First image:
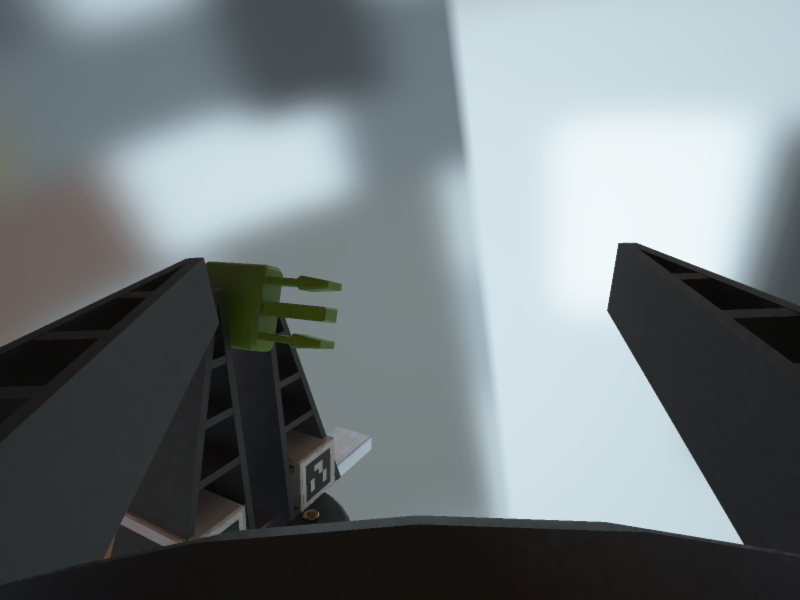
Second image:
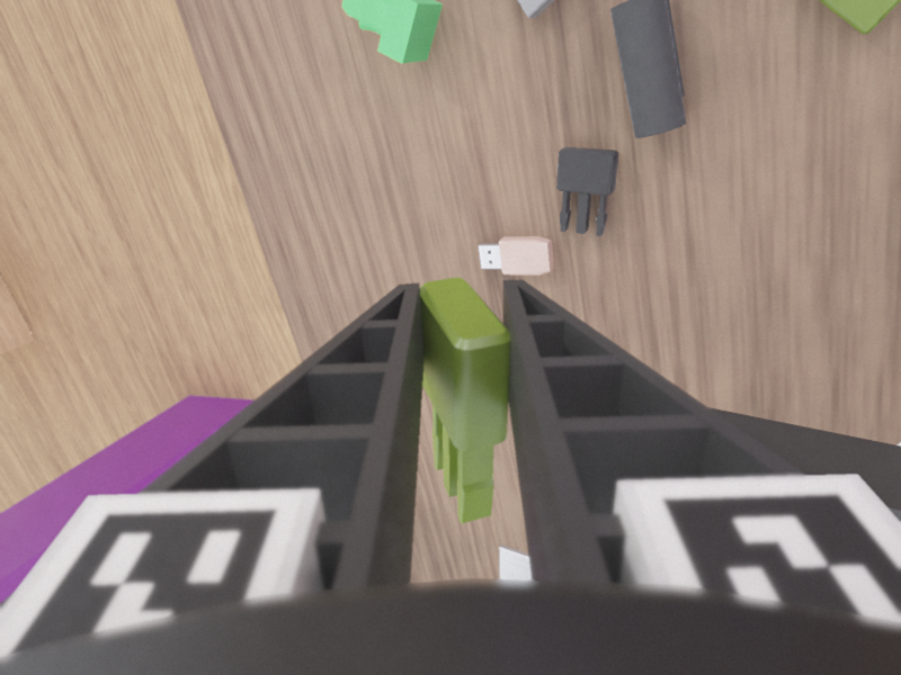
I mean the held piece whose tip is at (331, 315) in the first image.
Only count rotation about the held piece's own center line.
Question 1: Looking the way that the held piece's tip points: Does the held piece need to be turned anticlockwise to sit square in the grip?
No
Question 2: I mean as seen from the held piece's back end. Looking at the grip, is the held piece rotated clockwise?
No
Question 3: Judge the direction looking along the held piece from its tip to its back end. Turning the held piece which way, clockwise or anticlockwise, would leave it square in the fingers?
Anticlockwise
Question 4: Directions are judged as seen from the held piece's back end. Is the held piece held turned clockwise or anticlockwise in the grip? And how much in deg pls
Anticlockwise, 19.1 deg
